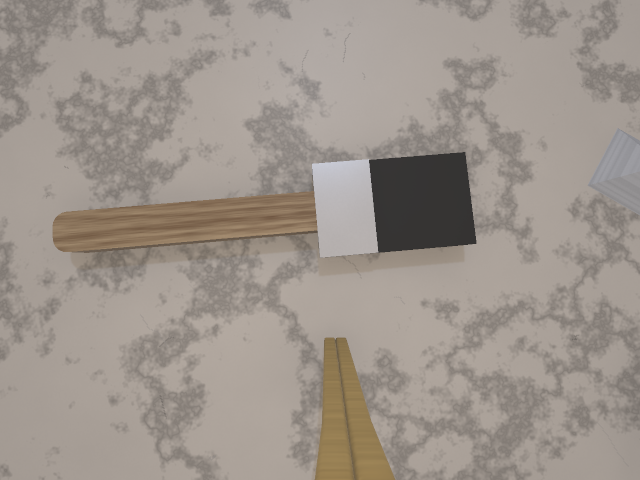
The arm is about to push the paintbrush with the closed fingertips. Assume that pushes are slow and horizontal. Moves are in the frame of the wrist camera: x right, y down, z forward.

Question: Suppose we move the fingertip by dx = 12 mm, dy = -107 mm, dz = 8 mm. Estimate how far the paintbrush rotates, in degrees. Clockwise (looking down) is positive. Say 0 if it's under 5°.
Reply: -36
